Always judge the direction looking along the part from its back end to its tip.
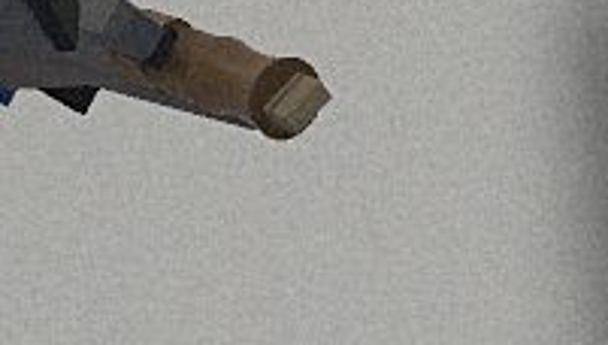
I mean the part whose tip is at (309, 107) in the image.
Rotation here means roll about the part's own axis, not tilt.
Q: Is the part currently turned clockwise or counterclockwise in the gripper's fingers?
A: counterclockwise
